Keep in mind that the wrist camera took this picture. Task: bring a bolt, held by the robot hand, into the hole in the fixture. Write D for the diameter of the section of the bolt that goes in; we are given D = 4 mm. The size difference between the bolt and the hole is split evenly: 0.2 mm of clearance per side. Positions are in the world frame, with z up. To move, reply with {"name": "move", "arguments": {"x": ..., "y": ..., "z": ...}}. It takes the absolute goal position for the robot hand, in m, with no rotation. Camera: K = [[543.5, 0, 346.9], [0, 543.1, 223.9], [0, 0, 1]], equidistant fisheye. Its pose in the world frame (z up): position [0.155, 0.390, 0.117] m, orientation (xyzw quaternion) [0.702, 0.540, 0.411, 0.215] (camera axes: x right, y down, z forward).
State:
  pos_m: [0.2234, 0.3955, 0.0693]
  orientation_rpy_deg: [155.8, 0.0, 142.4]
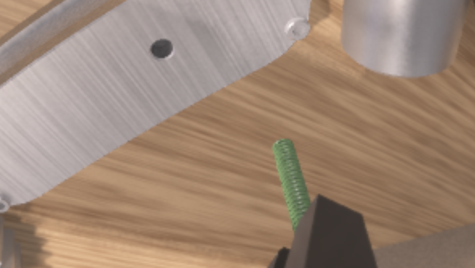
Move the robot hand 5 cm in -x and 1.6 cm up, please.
{"name": "move", "arguments": {"x": 0.1734, "y": 0.3955, "z": 0.0853}}
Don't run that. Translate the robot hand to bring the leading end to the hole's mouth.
{"name": "move", "arguments": {"x": 0.2115, "y": 0.3796, "z": 0.0452}}
